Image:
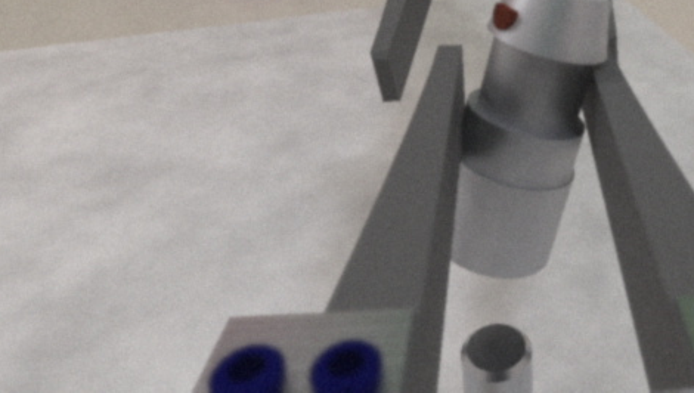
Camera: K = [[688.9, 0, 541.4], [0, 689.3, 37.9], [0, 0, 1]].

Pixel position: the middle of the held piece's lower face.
(490, 241)
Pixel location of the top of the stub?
(496, 347)
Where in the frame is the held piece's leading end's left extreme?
(430, 230)
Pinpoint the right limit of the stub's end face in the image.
(525, 344)
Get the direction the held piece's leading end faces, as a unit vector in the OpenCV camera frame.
[-0.26, 0.93, 0.25]
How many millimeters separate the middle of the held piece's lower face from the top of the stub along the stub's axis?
15.4 mm
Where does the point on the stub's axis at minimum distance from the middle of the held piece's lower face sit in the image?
(493, 285)
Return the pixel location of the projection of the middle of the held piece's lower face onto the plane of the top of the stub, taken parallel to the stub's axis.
(493, 299)
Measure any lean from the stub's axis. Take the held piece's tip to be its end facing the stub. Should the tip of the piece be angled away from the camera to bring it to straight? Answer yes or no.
yes
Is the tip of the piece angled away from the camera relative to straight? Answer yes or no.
no
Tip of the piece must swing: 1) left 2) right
2
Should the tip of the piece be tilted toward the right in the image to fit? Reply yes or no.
yes
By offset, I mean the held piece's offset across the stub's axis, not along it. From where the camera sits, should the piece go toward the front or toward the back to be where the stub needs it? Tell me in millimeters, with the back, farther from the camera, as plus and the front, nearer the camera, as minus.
-12.1 mm
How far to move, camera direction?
12.1 mm toward the camera.
